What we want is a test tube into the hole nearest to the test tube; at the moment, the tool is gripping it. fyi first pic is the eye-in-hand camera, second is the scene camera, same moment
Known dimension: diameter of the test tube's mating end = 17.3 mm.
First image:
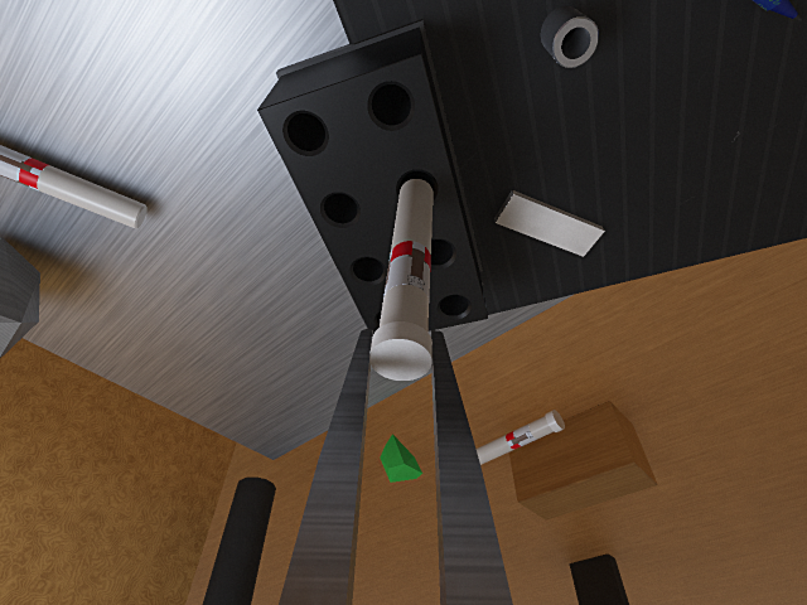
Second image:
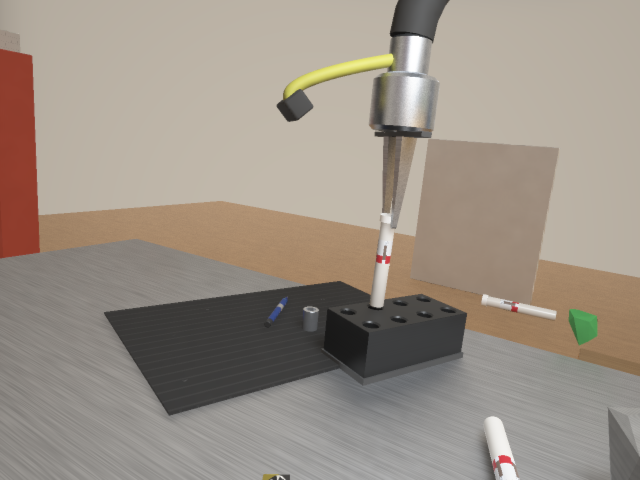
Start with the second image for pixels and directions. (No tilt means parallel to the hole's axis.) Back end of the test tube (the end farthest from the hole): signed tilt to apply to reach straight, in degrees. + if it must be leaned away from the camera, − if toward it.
3°

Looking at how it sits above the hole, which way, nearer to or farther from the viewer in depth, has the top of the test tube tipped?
Toward the viewer

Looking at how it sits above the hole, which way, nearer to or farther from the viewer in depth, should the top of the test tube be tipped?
Away from the viewer

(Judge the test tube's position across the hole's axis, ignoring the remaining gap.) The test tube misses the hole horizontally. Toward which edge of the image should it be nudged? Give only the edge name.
left

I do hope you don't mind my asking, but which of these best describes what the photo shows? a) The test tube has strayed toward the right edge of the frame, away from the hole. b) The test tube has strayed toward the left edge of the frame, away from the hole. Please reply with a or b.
a
